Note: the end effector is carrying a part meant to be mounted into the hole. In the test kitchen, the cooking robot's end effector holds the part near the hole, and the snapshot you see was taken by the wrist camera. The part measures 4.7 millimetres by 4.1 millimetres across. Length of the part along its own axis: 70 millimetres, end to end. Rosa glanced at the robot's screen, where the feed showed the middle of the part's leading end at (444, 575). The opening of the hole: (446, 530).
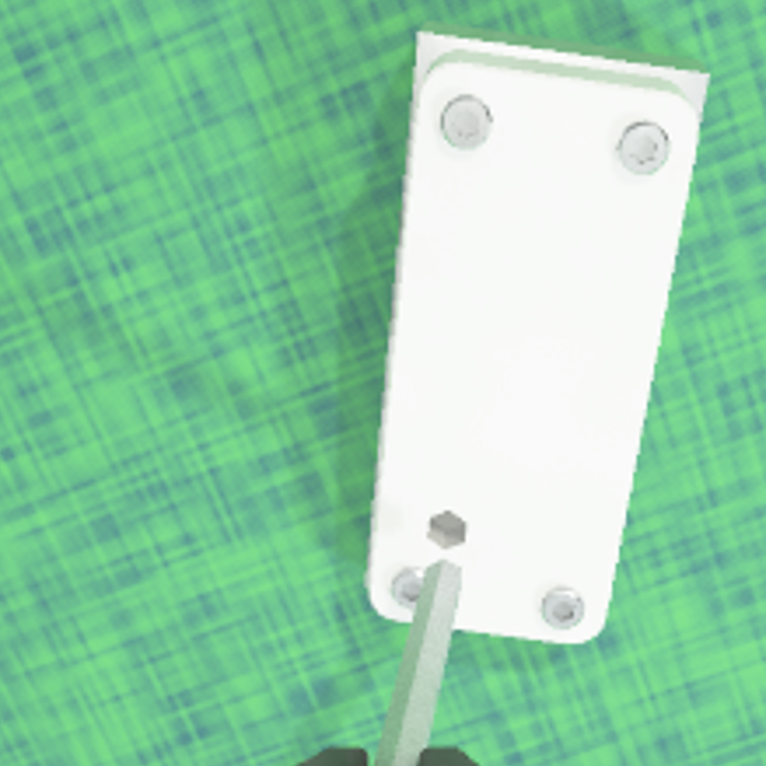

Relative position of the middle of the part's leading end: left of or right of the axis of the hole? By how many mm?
0.5 mm right
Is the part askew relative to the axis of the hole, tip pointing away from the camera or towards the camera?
towards
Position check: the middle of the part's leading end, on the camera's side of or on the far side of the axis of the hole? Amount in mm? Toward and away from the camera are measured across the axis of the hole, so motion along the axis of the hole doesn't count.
2.3 mm to the far side
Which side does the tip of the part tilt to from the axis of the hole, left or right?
right
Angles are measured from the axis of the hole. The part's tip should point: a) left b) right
a
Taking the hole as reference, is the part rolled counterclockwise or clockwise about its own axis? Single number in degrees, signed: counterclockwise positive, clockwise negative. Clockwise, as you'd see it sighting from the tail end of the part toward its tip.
+7
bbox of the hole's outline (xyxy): [426, 510, 467, 549]
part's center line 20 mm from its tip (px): (423, 663)
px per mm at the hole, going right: 8.4
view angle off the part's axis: 28°
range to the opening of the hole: 17.5 cm
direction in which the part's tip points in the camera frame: [0.09, -0.52, 0.85]
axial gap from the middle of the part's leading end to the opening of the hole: 7.4 mm
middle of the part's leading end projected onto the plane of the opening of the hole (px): (448, 548)
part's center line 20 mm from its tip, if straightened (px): (432, 660)
